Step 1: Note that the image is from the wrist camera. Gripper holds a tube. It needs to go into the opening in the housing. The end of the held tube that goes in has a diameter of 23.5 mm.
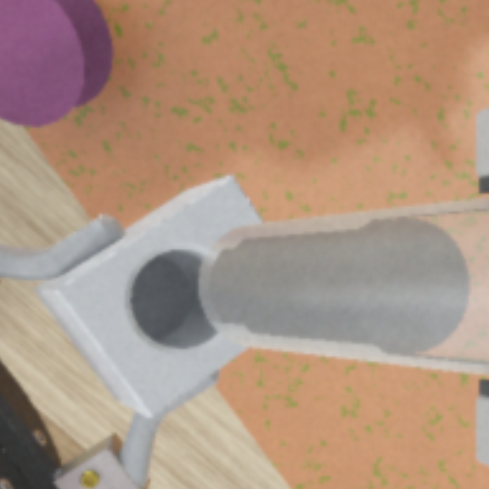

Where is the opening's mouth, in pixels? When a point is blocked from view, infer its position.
(183, 298)
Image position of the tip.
(257, 285)
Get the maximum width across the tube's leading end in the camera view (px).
111
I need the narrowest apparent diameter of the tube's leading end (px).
105
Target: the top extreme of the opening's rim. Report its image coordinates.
(183, 248)
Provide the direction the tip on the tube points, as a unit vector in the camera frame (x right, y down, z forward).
[-0.57, 0.00, 0.82]
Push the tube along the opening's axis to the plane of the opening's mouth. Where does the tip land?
(183, 285)
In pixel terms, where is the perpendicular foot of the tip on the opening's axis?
(257, 302)
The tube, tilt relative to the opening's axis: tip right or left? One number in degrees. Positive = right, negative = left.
-6.8
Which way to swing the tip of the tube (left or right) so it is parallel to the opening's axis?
Right
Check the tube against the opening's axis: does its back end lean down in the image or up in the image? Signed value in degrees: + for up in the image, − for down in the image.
-0.1
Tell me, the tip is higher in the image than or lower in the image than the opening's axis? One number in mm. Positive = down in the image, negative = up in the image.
-3
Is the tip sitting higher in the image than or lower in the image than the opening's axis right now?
Higher
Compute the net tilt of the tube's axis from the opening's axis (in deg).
6.8
